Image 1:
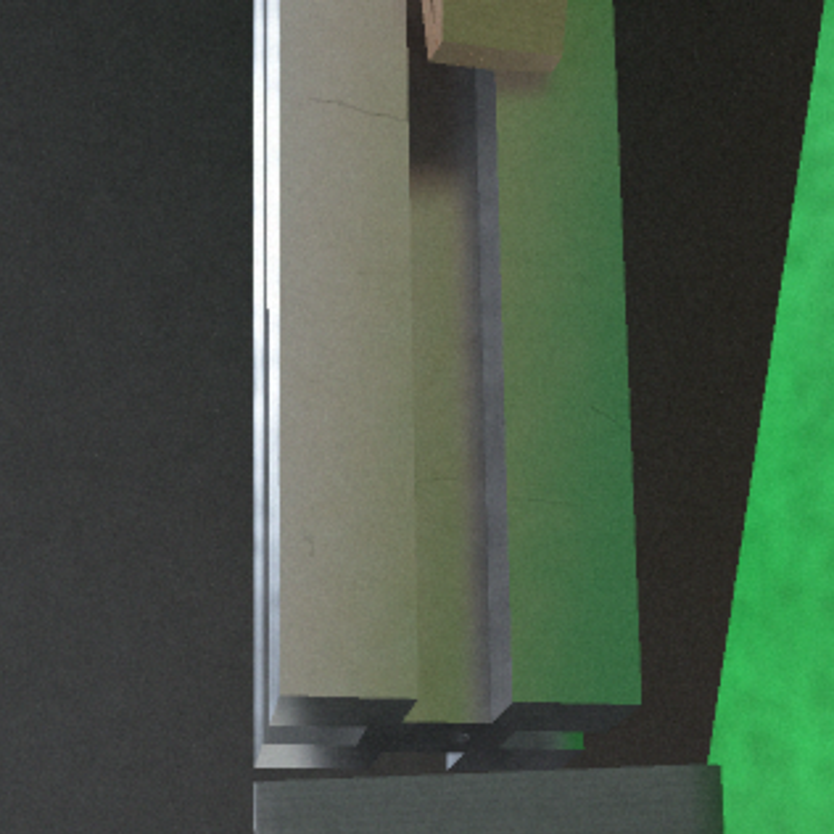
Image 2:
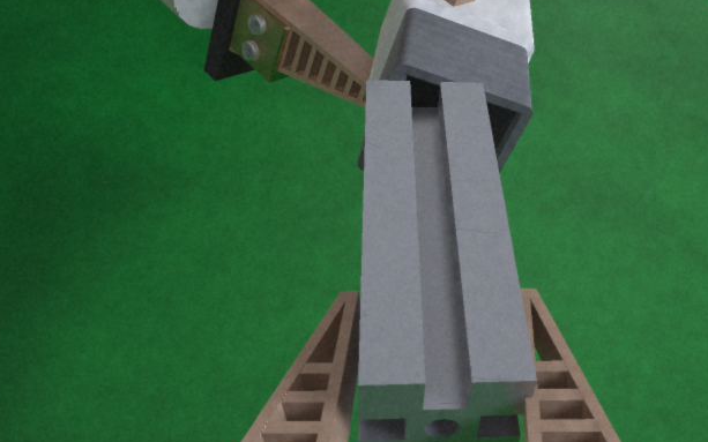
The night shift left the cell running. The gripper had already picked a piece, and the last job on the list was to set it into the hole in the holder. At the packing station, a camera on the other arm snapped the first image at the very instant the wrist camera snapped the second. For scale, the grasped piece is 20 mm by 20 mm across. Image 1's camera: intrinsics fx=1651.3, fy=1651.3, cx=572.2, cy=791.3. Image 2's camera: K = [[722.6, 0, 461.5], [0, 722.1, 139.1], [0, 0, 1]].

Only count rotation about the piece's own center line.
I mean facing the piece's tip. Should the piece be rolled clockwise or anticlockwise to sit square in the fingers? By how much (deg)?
Clockwise, 7°

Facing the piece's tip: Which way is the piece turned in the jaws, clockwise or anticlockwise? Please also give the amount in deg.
Anticlockwise, 7°

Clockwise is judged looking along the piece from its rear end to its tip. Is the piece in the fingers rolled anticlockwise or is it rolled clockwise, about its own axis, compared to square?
Clockwise
